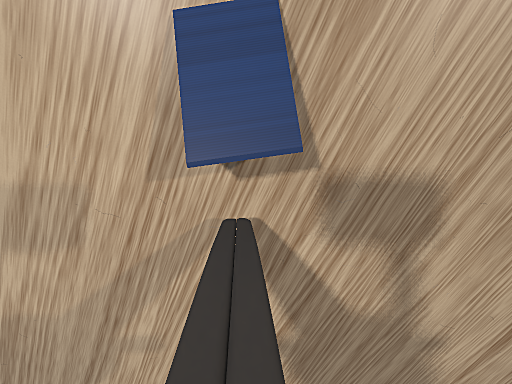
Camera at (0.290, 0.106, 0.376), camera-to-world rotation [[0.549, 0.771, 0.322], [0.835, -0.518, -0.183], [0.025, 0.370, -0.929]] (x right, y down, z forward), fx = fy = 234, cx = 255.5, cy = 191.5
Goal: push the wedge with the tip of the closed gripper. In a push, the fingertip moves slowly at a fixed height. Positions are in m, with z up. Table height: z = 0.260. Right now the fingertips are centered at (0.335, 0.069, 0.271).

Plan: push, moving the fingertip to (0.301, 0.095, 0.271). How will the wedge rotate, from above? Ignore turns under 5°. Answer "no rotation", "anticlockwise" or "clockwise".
no rotation
